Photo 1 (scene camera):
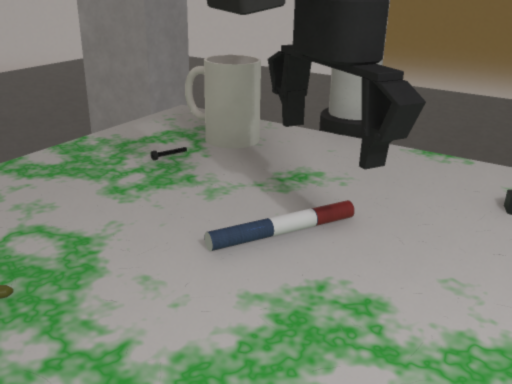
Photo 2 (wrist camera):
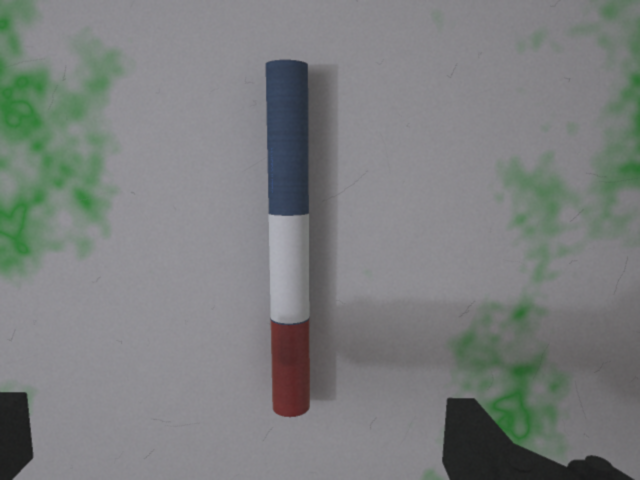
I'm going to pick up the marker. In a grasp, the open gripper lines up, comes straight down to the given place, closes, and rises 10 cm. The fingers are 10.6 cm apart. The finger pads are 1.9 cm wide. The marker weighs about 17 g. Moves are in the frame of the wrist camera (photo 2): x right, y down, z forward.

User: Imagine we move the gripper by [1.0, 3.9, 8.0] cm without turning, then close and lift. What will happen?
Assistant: The fingers miss it, and close on air.
